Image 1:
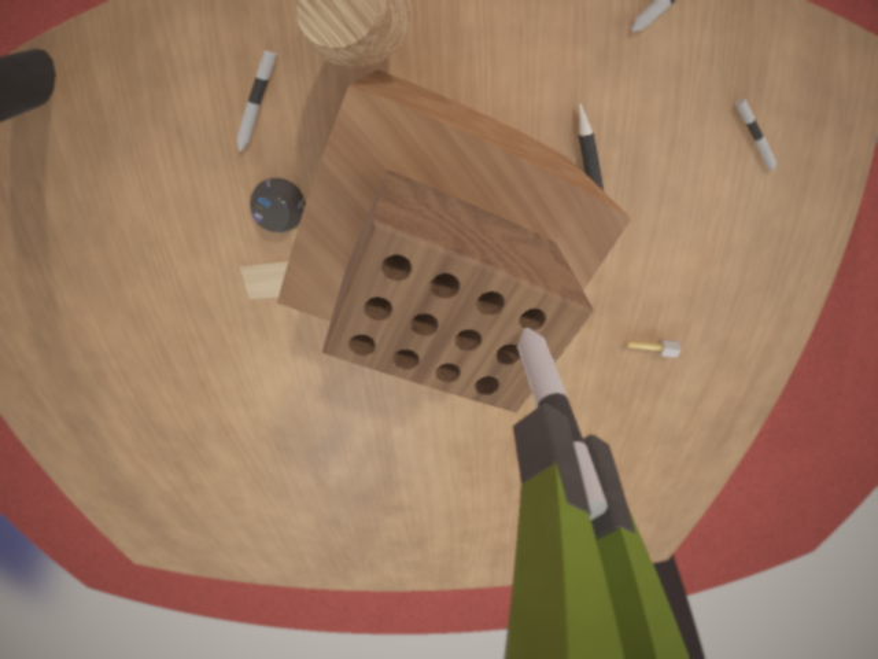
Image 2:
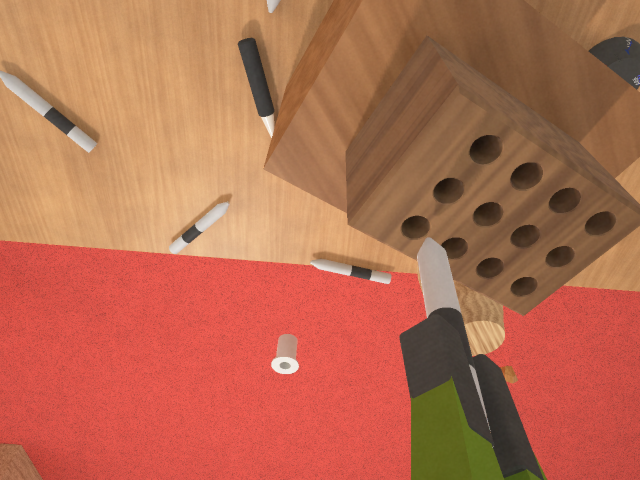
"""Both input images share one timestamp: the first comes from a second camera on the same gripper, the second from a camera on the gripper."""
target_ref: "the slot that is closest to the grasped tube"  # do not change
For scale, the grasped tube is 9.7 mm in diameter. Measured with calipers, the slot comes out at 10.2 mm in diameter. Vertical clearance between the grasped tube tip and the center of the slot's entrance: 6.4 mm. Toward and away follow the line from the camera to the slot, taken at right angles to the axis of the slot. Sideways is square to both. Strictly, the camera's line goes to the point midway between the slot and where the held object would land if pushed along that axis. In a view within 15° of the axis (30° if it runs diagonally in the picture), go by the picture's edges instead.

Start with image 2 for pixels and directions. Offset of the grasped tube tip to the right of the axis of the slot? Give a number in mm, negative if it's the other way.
3.3
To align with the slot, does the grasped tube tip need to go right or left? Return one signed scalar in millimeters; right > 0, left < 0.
-3.3
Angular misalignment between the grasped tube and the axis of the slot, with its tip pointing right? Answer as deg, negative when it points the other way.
2
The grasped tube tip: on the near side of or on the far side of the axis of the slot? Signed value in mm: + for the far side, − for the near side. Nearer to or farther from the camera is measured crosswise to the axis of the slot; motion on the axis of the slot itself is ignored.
1.7
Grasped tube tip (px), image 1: (526, 330)
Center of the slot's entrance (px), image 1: (532, 320)
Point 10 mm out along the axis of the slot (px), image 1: (538, 336)
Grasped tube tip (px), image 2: (428, 240)
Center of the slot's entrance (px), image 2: (415, 227)
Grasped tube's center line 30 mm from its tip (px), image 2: (441, 301)
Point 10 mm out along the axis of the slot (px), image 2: (419, 244)
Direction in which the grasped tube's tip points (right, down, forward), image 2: [0.07, -0.61, 0.79]
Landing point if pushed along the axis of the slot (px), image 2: (425, 229)
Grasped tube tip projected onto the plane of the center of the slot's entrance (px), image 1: (523, 320)
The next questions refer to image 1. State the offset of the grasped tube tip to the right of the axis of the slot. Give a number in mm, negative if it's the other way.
-3.4
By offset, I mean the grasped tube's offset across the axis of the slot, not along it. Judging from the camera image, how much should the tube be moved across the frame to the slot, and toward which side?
3.4 mm toward the right
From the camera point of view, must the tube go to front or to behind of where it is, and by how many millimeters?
To behind, 1.5 mm
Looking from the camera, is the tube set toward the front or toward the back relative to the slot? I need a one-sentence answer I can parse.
It is set toward the front.
